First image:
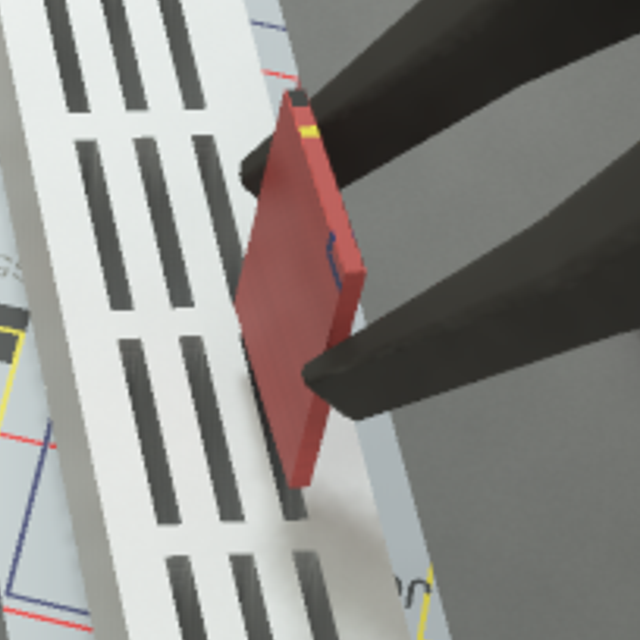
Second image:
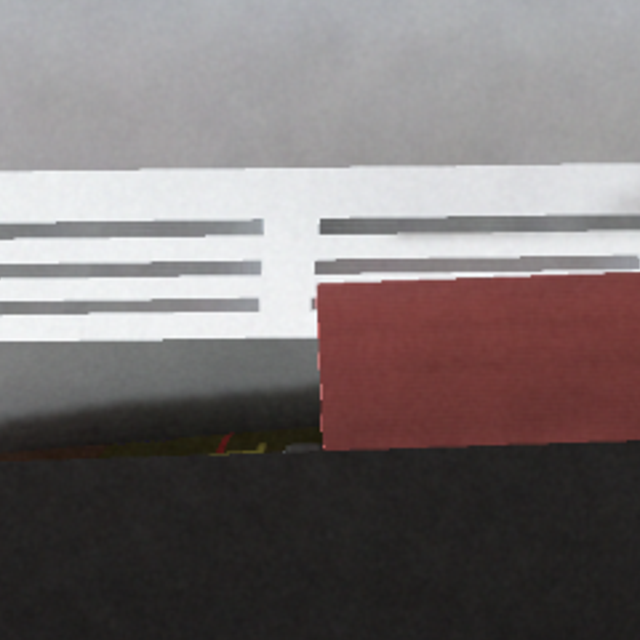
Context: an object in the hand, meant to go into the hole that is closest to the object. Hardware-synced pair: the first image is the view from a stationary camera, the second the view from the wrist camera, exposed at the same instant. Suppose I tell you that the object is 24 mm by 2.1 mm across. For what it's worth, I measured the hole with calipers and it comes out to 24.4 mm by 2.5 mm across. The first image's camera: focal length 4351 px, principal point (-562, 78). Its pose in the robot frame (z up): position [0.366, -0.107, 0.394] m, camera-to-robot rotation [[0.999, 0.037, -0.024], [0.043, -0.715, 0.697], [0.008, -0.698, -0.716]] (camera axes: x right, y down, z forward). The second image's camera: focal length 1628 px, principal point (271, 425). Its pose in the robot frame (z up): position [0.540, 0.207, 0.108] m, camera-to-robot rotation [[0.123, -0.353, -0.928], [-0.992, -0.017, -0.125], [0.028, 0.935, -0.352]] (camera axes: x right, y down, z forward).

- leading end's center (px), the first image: (270, 395)
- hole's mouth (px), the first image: (273, 425)
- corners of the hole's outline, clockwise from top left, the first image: (239, 334), (263, 333), (309, 519), (284, 520)
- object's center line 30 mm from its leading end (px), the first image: (321, 192)
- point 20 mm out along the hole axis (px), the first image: (303, 294)
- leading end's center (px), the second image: (488, 282)
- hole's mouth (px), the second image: (493, 224)
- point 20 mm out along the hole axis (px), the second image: (516, 496)
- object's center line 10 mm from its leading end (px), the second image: (500, 415)
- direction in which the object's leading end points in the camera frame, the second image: [-0.03, -0.93, 0.37]
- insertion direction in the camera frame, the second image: [-0.03, -0.94, 0.35]
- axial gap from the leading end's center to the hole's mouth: 4.1 mm
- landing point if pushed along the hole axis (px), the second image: (484, 229)
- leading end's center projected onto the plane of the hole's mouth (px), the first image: (264, 421)
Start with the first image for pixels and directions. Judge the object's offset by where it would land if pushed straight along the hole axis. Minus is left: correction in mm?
0.9 mm
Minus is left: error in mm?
-0.9 mm
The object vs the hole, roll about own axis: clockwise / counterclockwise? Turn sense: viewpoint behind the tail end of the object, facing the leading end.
counterclockwise
